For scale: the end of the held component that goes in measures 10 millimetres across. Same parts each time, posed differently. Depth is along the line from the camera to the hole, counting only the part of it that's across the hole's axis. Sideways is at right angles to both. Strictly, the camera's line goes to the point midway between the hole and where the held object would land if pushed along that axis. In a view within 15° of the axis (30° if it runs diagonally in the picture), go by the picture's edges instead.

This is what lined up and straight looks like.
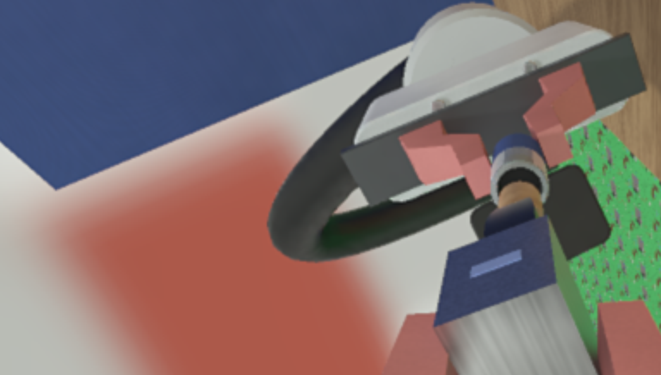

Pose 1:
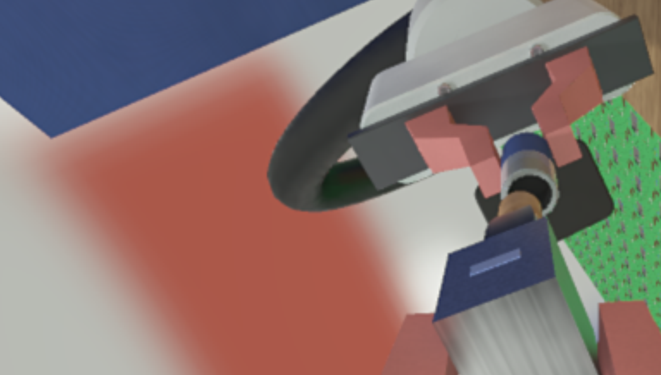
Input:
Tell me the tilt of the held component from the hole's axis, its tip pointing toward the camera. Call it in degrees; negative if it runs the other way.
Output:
-9

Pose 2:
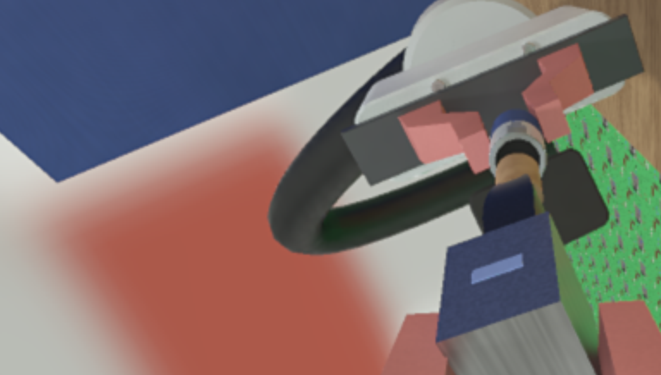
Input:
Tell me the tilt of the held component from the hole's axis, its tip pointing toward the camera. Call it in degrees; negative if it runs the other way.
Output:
8

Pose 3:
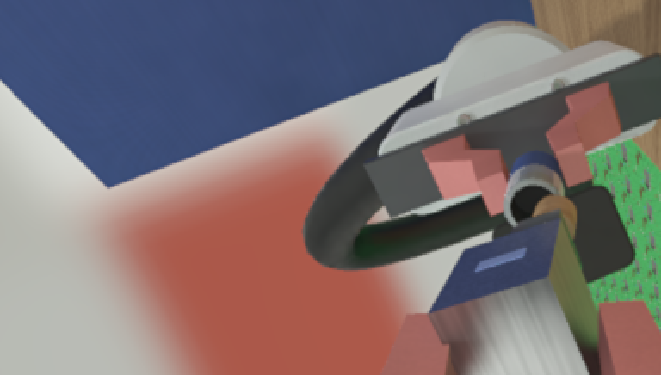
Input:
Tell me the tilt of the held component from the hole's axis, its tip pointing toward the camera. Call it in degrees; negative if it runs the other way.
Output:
-2

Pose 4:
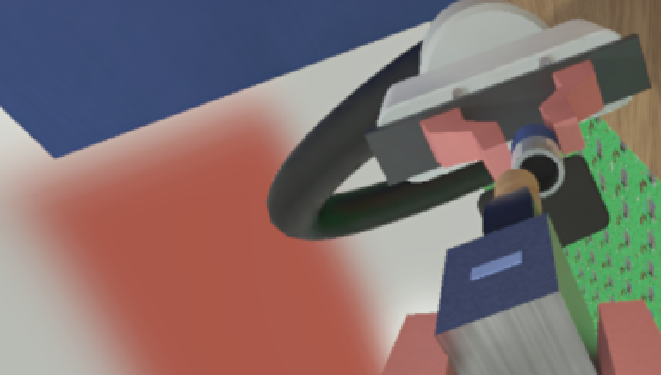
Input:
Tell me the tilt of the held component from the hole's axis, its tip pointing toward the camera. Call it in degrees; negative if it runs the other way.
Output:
3

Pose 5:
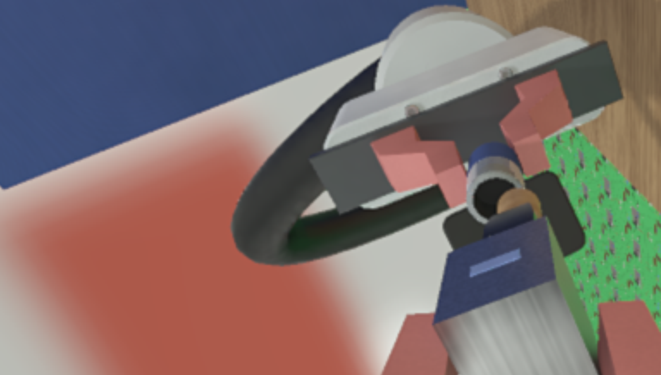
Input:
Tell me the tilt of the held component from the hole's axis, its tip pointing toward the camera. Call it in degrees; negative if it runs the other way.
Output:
-2

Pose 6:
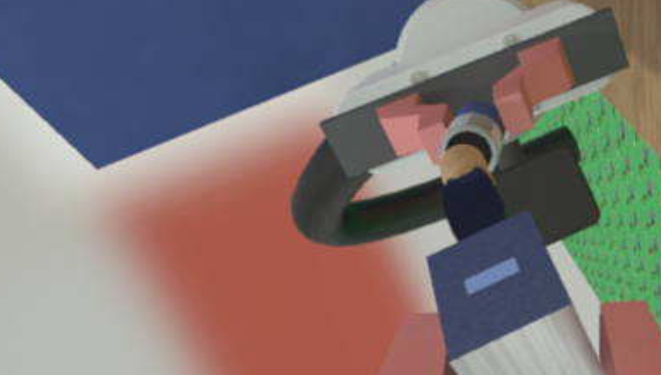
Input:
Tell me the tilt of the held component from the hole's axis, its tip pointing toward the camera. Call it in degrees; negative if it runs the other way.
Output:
3

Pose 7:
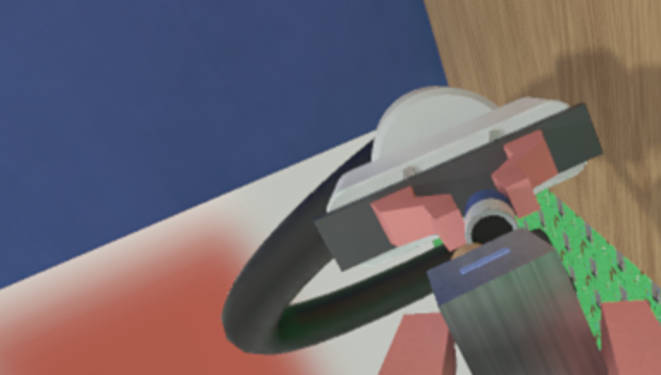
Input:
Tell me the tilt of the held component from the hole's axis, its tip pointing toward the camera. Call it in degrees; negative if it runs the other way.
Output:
-7
